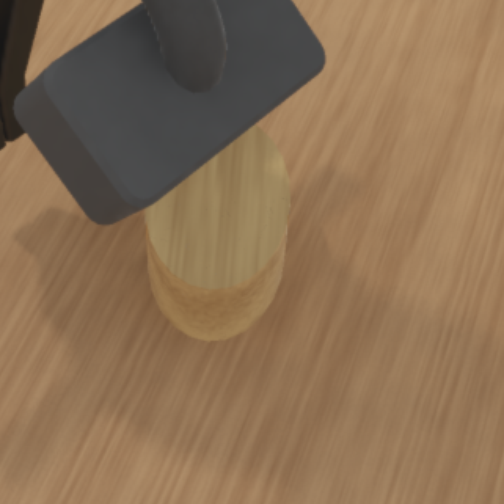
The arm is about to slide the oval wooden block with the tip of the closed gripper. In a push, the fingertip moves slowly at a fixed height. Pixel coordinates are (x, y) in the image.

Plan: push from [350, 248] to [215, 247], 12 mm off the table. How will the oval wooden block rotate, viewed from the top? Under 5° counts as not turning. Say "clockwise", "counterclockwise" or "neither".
clockwise
